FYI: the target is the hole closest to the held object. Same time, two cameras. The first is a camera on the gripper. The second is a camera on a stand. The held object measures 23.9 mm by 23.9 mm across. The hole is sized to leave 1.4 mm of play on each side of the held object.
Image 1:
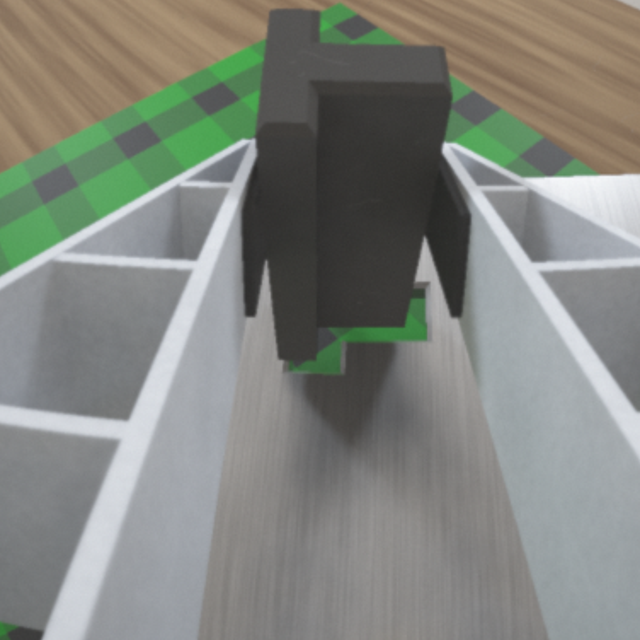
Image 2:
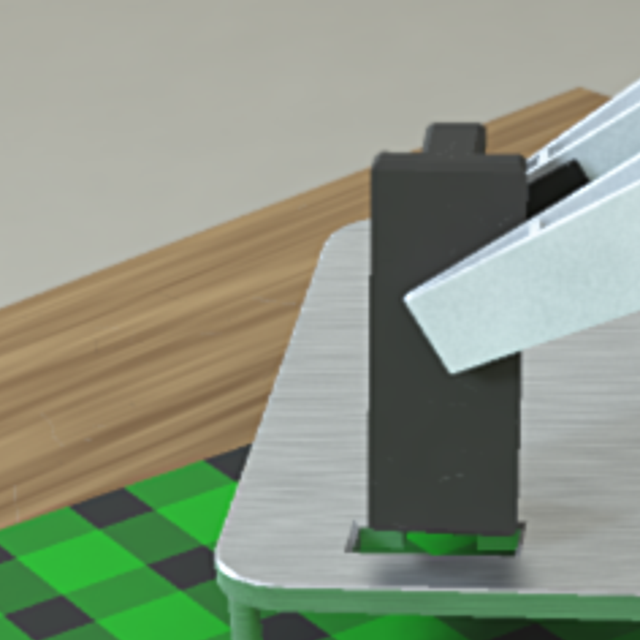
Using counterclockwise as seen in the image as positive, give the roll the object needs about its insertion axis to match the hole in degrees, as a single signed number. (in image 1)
-3
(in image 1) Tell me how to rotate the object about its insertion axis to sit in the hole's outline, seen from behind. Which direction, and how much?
Clockwise, 3 degrees
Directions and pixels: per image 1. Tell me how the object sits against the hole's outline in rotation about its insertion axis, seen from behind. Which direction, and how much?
Counterclockwise, 3 degrees
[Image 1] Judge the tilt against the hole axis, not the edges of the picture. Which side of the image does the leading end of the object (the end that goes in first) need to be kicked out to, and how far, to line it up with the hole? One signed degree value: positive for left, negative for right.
-5°
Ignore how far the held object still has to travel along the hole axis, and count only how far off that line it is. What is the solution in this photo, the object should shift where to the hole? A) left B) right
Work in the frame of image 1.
B
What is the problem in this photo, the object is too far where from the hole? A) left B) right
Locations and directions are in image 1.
A
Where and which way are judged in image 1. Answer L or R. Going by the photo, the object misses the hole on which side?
L
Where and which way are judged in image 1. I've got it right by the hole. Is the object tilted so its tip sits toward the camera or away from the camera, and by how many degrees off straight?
Tip away from the camera, 4°
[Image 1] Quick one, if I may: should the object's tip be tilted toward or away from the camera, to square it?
Toward
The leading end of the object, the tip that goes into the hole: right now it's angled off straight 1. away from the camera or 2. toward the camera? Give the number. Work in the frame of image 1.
1
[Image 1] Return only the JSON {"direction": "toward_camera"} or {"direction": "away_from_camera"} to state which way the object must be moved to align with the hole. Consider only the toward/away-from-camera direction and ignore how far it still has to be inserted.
{"direction": "away_from_camera"}
